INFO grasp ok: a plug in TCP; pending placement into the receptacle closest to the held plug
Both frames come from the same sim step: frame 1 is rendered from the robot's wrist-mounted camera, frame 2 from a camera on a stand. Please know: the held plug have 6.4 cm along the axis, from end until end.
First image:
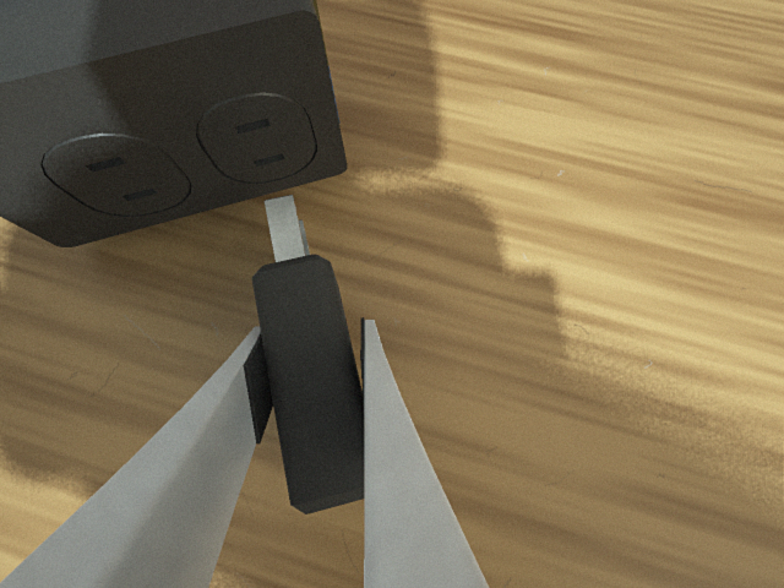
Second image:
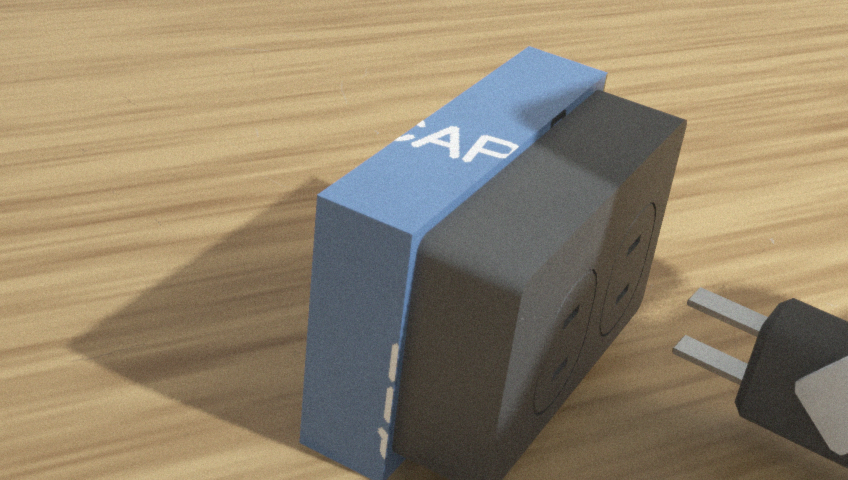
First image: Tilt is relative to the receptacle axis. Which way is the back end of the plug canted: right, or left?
It's canted left.
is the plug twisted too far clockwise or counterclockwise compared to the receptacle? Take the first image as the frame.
clockwise
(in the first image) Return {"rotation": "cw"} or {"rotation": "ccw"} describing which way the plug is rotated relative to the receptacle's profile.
{"rotation": "cw"}
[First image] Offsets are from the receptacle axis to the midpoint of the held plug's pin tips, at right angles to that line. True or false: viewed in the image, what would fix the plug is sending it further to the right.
False
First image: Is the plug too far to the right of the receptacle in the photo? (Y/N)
Y
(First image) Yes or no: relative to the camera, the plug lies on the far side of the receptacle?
Yes
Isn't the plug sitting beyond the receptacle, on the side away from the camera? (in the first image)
Yes
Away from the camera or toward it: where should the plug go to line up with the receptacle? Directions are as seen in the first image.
Toward it
